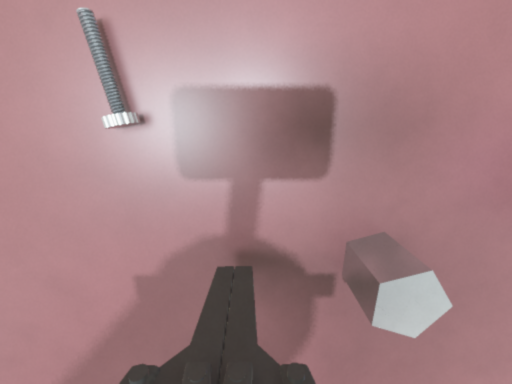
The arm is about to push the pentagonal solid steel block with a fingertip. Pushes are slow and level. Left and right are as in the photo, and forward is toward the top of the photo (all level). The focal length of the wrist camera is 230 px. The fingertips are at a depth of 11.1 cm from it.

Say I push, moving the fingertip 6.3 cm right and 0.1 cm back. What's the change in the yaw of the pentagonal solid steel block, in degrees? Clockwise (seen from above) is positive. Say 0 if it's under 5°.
0
